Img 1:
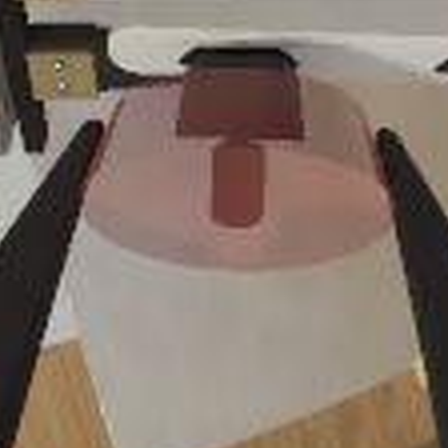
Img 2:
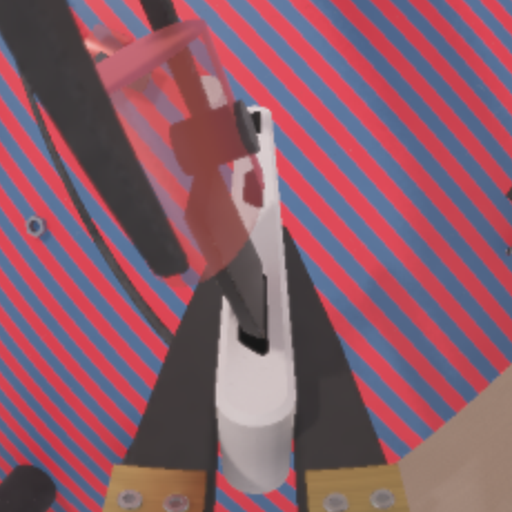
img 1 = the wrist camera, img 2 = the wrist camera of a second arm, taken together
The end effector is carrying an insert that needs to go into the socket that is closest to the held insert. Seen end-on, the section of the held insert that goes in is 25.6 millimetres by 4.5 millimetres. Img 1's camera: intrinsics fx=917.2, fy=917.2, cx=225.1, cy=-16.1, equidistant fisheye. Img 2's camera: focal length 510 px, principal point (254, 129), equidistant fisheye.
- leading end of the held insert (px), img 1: (242, 64)
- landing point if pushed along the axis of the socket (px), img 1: (242, 58)
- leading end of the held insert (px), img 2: (254, 302)
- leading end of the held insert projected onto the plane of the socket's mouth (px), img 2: (254, 308)
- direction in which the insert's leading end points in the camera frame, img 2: [0.35, 0.87, 0.34]
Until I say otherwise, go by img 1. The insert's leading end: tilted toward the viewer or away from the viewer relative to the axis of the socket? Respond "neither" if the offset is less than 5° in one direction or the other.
away
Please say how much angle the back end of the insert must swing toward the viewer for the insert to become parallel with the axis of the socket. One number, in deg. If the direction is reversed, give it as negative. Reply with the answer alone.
-20
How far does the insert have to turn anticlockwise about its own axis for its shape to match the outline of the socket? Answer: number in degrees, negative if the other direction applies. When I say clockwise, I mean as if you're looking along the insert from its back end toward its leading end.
0
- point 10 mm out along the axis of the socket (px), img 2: (252, 275)
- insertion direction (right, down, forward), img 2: [0.00, 0.93, 0.37]
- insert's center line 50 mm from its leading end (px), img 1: (238, 185)
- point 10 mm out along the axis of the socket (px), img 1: (237, 90)
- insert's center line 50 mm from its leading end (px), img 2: (156, 95)
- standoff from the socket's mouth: 1.9 mm
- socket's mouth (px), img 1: (238, 57)
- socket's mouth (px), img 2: (253, 310)
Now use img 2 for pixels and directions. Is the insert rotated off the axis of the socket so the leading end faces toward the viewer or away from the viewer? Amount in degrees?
0°
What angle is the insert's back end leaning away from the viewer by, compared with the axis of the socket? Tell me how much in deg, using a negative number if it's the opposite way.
0
